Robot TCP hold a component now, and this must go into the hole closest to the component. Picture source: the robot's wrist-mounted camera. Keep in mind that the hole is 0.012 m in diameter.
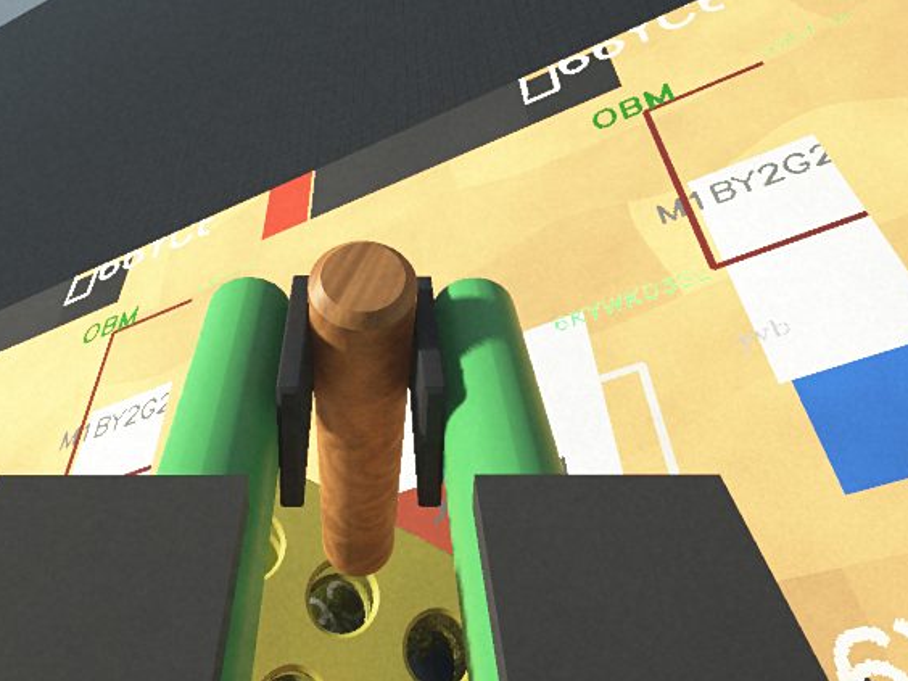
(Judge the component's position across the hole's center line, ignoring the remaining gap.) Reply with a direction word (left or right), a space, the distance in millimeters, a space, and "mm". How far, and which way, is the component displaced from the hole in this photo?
right 0.9 mm
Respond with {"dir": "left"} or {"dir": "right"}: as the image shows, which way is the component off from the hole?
{"dir": "right"}
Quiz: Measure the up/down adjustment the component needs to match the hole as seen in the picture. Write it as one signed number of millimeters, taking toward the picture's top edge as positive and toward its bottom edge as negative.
-4.5 mm
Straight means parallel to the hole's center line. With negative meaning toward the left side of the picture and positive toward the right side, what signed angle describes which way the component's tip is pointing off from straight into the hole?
+5°
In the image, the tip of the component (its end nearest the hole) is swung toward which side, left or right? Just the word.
right
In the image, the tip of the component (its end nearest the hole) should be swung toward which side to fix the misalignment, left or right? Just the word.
left
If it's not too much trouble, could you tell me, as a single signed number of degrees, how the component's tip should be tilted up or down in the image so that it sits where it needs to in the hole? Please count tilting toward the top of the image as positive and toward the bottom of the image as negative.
+8°
